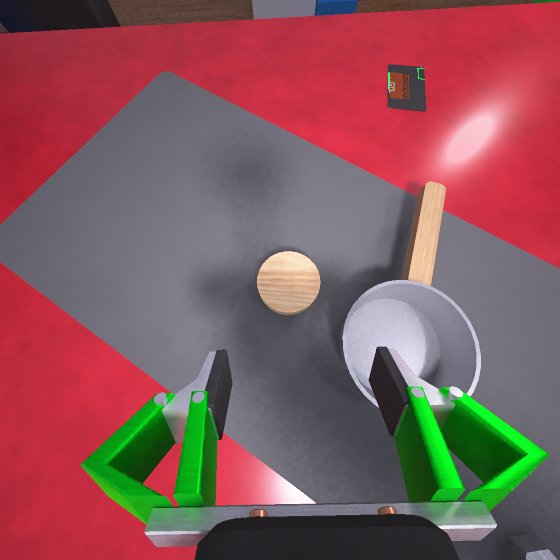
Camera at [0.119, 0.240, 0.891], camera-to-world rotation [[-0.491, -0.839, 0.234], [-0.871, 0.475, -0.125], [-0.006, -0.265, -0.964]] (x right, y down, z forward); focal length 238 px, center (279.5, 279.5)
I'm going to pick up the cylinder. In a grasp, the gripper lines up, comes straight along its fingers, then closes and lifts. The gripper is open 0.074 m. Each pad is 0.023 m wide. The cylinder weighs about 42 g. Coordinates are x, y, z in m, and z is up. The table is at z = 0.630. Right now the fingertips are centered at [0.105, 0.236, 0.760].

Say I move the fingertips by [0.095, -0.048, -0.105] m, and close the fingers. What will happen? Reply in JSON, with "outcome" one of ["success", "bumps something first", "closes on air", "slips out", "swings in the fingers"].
{"outcome": "slips out"}

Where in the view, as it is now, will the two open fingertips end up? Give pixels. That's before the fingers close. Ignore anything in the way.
[252, 252] and [321, 251]

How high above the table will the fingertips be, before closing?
0.025 m

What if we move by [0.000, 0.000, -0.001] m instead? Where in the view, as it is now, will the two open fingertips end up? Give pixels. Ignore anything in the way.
[230, 366] and [371, 363]

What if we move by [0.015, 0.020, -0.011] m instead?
[189, 359] and [320, 356]

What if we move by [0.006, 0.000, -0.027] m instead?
[234, 354] and [350, 351]

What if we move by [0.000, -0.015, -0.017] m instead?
[258, 351] and [382, 349]

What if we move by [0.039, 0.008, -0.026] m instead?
[201, 315] and [313, 313]

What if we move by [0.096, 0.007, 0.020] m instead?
[130, 211] and [269, 208]

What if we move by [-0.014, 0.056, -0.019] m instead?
[157, 439] and [291, 436]

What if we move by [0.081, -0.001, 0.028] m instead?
[146, 217] and [298, 214]
